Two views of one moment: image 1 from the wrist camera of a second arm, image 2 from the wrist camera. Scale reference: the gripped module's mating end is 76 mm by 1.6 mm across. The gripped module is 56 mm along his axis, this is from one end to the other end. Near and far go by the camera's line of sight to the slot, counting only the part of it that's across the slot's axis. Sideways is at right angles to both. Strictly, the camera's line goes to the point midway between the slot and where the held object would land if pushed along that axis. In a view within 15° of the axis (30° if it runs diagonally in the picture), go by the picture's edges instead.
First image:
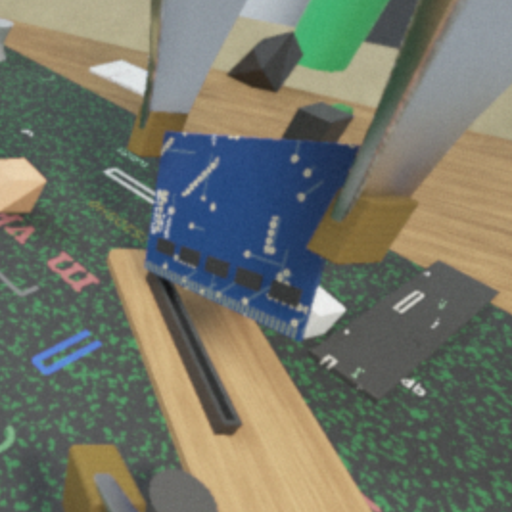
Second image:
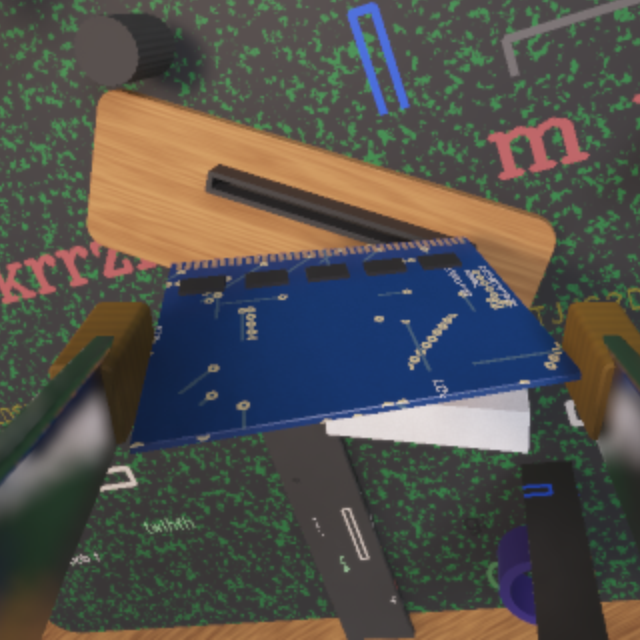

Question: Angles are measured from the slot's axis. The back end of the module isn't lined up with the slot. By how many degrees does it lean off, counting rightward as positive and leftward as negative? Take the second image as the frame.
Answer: +21°

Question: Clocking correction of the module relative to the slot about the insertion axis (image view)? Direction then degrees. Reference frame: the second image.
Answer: CW 13 deg

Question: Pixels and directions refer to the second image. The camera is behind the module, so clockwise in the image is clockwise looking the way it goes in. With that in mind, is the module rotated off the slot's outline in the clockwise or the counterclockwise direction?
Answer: It's rotated off in the counterclockwise direction.

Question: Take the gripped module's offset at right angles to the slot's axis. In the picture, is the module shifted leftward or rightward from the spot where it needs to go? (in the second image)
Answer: It's shifted rightward.

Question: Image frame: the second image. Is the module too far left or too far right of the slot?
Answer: right
